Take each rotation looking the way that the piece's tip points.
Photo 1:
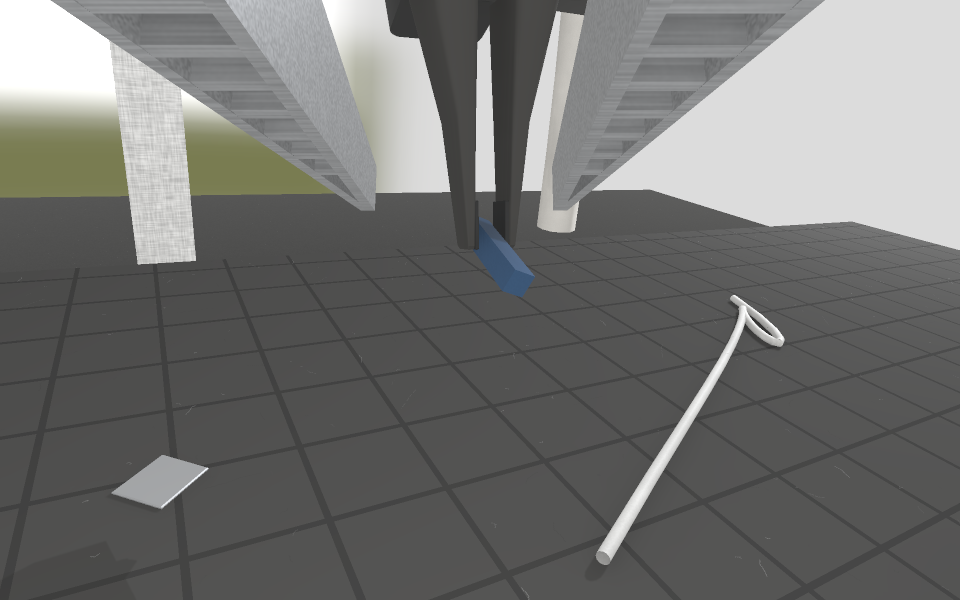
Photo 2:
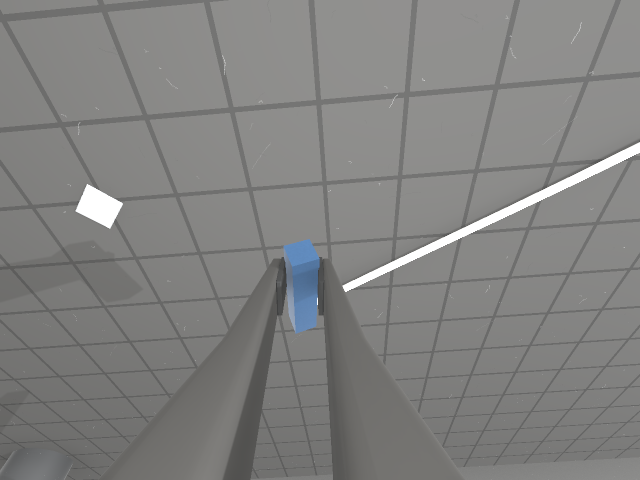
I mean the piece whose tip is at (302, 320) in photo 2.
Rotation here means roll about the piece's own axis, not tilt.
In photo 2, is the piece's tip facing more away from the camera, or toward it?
Away
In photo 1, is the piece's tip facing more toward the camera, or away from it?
Toward
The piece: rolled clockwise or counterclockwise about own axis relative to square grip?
Counterclockwise
